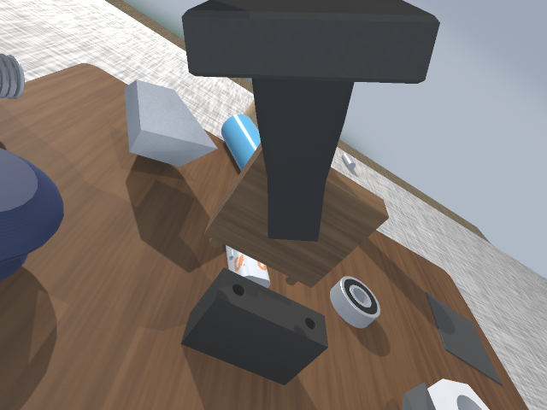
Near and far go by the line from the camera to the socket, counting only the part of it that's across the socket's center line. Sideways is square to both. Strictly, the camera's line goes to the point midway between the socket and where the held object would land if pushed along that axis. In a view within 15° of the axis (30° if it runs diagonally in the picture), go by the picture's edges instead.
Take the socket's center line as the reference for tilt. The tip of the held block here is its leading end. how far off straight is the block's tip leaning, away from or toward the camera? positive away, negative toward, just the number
+5°
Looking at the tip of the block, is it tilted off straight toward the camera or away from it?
Away
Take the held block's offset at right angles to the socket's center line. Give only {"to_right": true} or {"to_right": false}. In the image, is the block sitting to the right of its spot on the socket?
{"to_right": false}
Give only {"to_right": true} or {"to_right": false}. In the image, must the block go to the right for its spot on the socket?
{"to_right": true}
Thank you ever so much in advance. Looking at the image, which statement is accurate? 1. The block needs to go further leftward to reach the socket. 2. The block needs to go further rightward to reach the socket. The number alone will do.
2
